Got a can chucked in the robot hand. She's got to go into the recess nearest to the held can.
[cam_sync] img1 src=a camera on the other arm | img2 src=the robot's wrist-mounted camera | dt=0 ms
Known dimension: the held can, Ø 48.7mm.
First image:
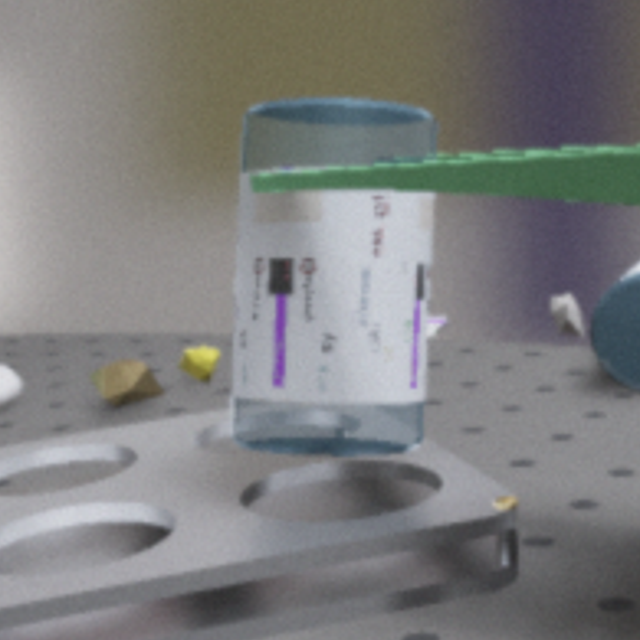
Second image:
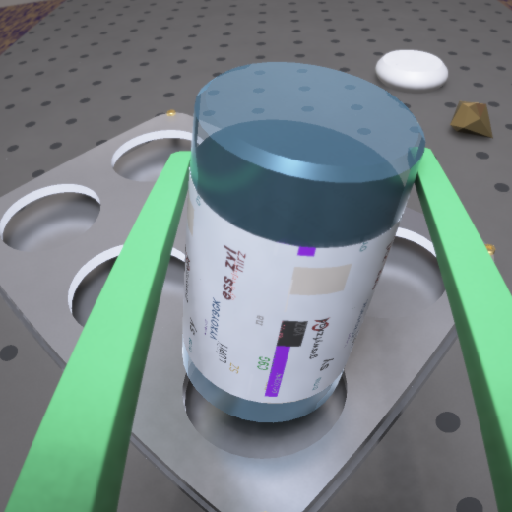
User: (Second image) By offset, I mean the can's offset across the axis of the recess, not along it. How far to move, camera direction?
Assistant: 3.4 mm toward the camera.

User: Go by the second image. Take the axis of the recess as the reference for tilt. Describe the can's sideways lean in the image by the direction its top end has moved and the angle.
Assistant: Right, 10.5°

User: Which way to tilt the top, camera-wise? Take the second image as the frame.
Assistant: Away from the camera.

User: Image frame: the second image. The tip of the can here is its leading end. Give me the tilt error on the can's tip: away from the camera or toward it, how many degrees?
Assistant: Away from the camera, 1.5°

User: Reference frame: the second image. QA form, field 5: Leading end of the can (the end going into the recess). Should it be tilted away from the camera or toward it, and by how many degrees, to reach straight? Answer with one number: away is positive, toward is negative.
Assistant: -1.5°
